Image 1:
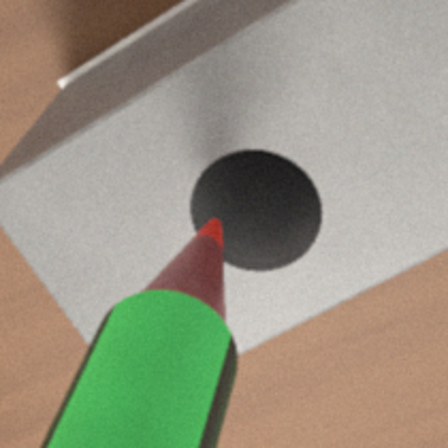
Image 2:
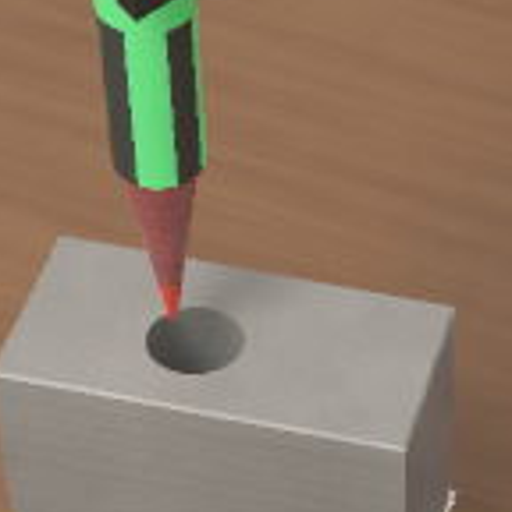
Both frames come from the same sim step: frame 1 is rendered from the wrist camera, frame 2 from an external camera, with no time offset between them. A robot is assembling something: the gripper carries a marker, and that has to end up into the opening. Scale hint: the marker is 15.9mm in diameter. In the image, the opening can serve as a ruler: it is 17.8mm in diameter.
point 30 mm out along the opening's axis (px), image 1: [223, 315]
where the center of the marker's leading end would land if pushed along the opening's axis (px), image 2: [173, 328]
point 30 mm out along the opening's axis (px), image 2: [185, 211]
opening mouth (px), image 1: [255, 211]
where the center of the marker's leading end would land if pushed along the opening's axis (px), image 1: [218, 214]
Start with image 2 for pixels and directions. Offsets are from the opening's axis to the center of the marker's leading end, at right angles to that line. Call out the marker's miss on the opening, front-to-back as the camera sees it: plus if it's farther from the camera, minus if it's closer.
+3.5 mm
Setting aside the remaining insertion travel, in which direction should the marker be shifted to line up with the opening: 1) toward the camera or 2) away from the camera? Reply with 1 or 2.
1
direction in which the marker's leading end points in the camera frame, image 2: [-0.07, 0.62, 0.78]
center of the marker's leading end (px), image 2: [172, 315]
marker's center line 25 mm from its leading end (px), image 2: [163, 207]
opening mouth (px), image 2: [195, 340]
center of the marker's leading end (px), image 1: [215, 224]
